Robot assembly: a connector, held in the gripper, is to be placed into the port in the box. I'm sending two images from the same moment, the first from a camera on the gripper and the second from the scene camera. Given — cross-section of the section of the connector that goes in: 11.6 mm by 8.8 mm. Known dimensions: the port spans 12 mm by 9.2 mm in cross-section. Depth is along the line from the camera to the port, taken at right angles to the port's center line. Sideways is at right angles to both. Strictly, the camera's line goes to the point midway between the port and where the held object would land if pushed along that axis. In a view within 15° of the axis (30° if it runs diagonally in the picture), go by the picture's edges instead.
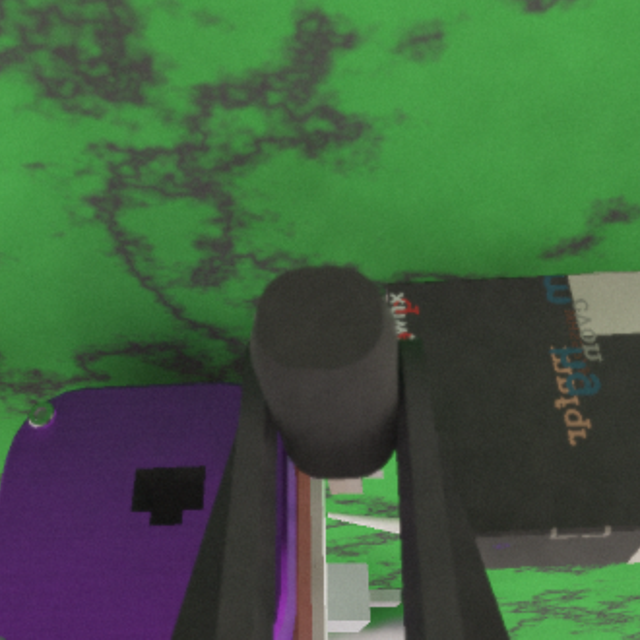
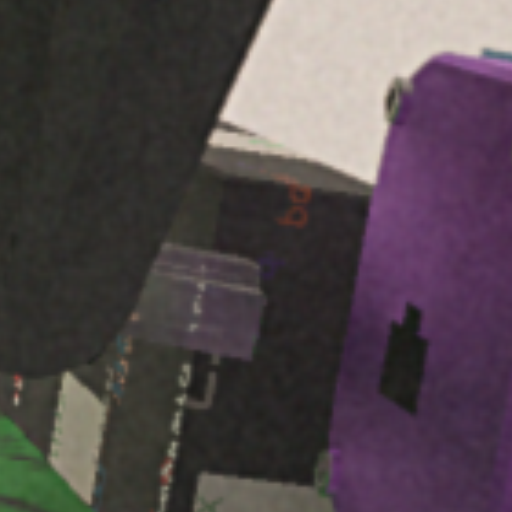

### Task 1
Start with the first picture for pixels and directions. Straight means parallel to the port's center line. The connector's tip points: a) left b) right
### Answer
b

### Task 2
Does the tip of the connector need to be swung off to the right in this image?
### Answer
No.

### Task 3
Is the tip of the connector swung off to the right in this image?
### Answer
Yes.

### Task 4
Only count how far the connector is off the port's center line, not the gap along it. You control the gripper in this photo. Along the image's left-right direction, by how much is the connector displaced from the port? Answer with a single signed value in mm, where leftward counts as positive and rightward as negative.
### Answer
-29 mm

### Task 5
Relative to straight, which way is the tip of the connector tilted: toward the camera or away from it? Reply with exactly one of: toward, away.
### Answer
away

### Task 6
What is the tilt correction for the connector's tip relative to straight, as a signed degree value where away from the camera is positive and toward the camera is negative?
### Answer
-2°
